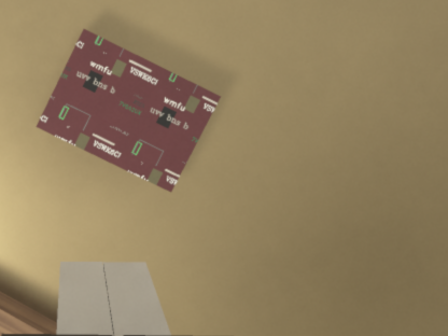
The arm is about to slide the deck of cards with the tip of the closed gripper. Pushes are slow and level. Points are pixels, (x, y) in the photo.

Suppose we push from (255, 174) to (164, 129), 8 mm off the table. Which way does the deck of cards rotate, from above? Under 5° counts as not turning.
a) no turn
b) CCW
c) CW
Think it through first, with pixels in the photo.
In the photo, it goes mostly left.
The center of mass is at (126, 110).
The push's line passes through the center of mass.
Pushing left, through the center of mass, slides it with almost no turn.
Answer: a
